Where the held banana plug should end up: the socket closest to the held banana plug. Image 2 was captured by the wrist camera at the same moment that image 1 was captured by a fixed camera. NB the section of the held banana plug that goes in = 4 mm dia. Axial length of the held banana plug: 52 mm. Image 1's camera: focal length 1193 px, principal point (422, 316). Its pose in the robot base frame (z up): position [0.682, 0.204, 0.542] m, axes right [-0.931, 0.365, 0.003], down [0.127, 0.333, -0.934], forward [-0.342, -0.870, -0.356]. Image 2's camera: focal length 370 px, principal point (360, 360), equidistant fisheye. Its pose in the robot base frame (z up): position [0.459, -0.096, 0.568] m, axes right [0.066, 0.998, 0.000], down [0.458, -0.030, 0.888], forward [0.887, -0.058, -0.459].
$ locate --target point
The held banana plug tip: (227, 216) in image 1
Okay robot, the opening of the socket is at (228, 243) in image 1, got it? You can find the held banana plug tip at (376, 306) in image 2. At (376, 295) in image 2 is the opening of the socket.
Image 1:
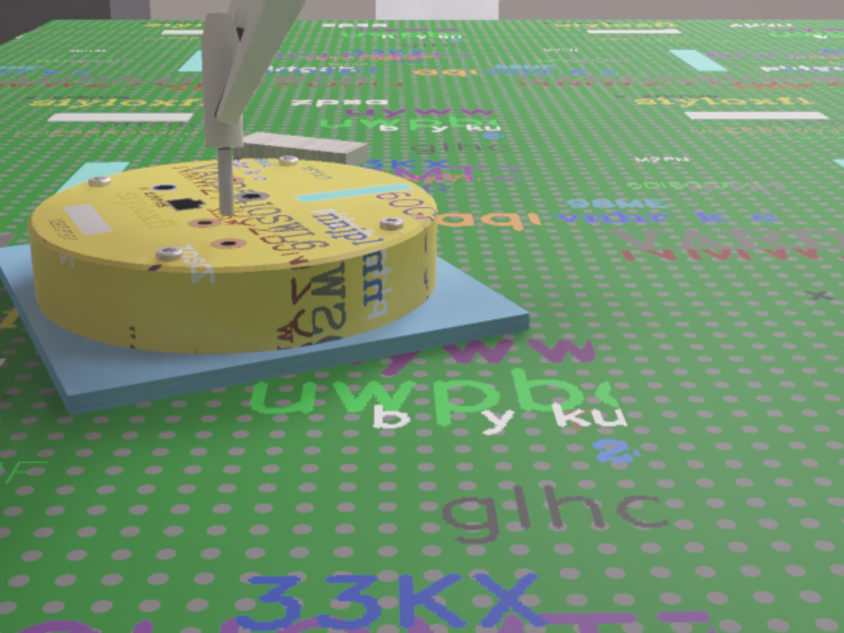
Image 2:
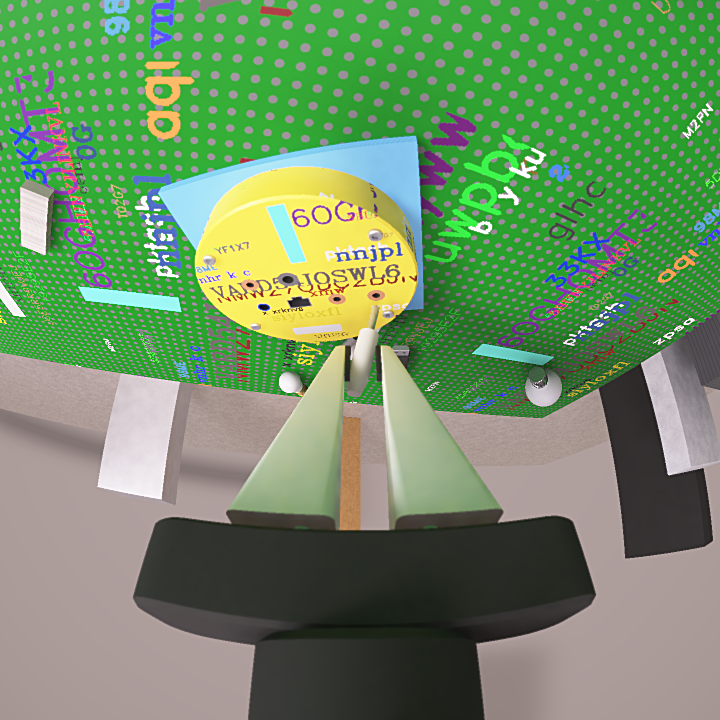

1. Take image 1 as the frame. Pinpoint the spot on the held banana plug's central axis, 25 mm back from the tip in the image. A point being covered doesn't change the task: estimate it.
(223, 120)
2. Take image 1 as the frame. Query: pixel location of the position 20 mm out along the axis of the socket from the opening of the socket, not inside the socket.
(224, 170)
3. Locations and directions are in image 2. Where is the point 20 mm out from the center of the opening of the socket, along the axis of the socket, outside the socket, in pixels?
(377, 326)
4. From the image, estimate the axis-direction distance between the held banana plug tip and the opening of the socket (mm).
8
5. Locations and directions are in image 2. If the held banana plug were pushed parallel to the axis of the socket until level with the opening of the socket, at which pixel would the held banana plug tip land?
(376, 295)
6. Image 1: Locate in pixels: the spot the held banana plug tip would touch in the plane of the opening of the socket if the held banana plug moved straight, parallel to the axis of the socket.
(228, 243)
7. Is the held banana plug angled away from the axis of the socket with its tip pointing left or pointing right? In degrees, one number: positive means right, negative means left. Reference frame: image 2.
13
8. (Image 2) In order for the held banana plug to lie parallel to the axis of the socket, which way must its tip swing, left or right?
left
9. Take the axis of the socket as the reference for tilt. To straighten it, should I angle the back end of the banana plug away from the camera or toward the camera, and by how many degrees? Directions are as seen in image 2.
Away from the camera, 4 degrees
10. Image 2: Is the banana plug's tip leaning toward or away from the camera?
It's leaning away from the camera.
